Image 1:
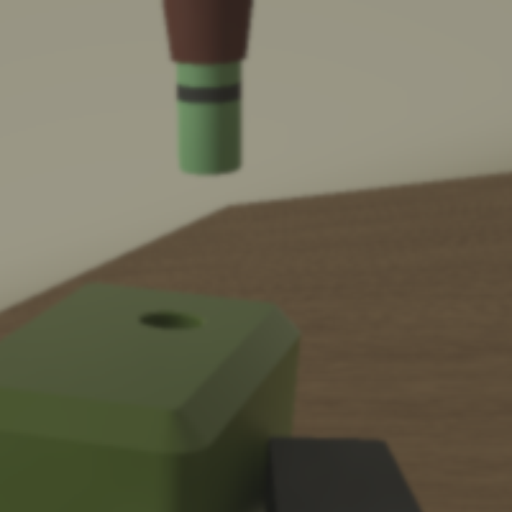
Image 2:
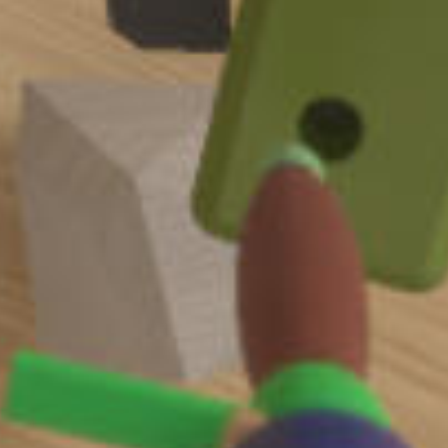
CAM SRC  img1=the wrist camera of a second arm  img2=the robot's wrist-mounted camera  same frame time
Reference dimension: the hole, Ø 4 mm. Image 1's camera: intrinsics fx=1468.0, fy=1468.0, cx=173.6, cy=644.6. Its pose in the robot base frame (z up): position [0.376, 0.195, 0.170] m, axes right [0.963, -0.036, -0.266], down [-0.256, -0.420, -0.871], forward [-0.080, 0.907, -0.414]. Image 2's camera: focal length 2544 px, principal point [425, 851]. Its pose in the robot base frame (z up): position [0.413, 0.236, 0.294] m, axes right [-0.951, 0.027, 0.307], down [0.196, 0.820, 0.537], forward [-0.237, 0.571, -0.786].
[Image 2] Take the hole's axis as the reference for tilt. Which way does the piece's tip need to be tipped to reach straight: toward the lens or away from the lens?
Toward the lens, by 4°.

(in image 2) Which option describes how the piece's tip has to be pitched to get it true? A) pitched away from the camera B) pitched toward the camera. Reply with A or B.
B

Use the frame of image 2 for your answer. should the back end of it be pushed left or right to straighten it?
left

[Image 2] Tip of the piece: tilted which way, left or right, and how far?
4° to the left

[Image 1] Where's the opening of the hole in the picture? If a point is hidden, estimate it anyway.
[171, 320]

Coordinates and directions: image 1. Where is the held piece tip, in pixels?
[210, 168]

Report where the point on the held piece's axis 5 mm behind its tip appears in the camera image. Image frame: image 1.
[209, 80]

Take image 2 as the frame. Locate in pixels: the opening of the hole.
[329, 130]

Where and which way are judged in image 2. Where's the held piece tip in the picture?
[289, 177]

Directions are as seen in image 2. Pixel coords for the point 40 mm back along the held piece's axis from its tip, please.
[312, 414]

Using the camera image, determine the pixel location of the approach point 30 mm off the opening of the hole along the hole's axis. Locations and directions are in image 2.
[308, 312]

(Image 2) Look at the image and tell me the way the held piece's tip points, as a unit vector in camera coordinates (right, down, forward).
[-0.07, -0.49, 0.87]

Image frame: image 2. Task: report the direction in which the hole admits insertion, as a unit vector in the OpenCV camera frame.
[0.00, -0.54, 0.84]

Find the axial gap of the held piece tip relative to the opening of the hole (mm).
9 mm

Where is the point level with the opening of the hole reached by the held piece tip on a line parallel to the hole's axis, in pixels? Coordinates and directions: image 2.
[297, 128]

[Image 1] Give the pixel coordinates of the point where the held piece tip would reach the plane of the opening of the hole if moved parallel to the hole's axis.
[201, 322]
